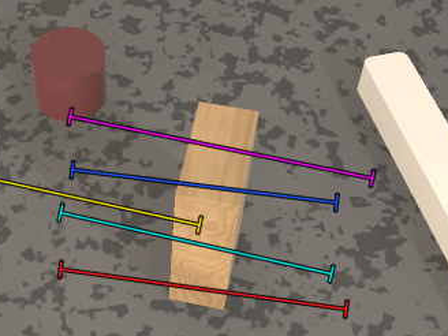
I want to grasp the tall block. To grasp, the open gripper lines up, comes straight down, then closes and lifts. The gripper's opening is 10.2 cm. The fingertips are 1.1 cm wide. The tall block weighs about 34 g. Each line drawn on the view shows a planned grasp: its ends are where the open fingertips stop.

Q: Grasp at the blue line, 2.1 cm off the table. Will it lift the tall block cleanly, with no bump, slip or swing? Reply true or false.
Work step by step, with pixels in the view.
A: Open fingertips: (72, 169) and (336, 202)
Way in: clear.
The fingers overlap it by 4.5 cm from their tips.
Width at the pads: 2.1 cm
Once gripped, the pads press on it head-on.
Weight: about 34 g
Center of mass: (211, 209), 1.9 cm horizontally from the middle of where it's gripped
The pads can hold that.
Answer: true
